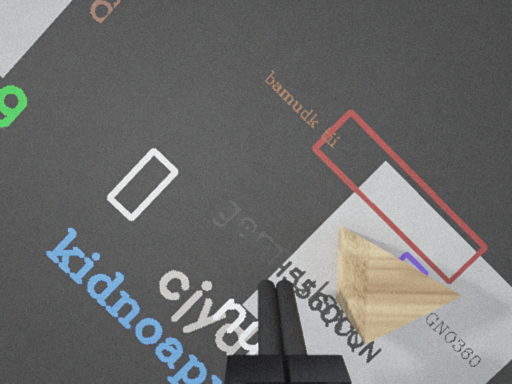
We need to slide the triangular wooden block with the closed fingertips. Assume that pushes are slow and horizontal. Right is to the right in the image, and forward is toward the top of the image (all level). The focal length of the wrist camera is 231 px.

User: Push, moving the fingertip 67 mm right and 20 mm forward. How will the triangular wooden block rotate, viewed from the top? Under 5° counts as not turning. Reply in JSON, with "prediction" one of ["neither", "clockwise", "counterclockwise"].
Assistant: {"prediction": "clockwise"}

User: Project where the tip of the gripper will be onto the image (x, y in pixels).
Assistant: (398, 251)

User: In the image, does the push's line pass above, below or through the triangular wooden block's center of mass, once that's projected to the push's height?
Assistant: Above it

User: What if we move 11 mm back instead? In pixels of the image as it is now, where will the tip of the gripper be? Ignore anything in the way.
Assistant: (275, 306)

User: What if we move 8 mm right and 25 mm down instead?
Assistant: (283, 269)

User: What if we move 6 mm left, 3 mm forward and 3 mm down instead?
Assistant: (263, 278)

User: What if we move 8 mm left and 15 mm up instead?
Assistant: (261, 300)

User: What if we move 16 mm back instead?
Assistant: (274, 315)

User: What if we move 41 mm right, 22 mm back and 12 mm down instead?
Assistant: (341, 312)

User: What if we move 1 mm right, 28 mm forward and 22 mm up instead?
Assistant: (281, 247)
